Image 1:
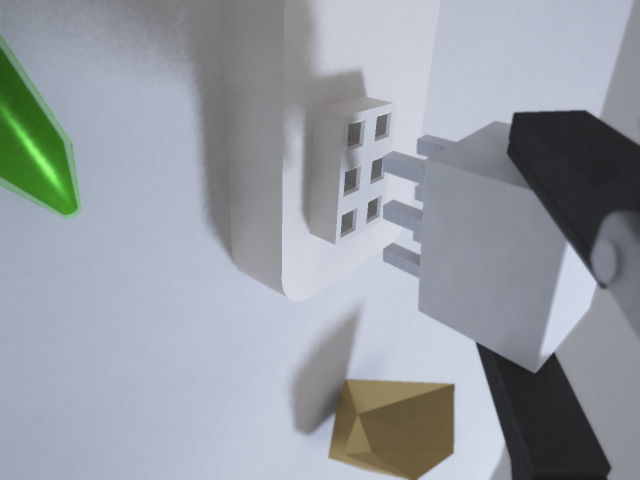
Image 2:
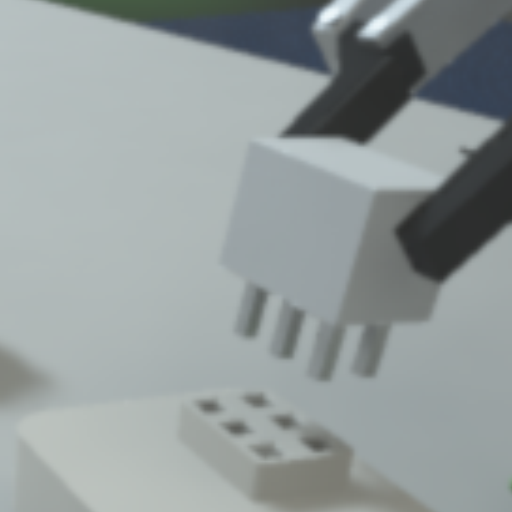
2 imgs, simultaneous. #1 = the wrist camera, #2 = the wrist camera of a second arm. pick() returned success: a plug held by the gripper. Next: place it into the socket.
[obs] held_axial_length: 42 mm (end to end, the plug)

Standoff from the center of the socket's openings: 16 mm
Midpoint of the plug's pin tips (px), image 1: (404, 199)
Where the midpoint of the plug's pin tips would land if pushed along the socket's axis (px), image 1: (351, 181)
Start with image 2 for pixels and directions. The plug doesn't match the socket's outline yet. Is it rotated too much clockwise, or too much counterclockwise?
It's rotated too much counterclockwise.
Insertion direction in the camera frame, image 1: [-0.77, -0.34, 0.55]
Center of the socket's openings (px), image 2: (264, 424)
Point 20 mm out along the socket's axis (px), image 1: (433, 196)
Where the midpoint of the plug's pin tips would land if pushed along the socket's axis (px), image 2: (290, 420)
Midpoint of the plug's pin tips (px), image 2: (302, 354)
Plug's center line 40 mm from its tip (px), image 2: (355, 169)
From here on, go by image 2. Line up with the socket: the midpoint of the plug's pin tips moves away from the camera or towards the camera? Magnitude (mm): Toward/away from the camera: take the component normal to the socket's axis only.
Towards, 4 mm
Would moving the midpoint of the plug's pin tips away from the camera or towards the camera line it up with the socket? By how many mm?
Towards, 4 mm
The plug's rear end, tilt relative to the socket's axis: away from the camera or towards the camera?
Away
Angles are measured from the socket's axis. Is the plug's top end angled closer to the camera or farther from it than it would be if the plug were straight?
It's angled farther from the camera.
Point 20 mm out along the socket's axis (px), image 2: (278, 338)
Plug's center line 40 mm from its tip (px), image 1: (576, 263)
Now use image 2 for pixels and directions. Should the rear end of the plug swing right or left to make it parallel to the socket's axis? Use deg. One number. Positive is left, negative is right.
6
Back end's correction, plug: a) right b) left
b
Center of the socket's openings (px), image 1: (365, 175)
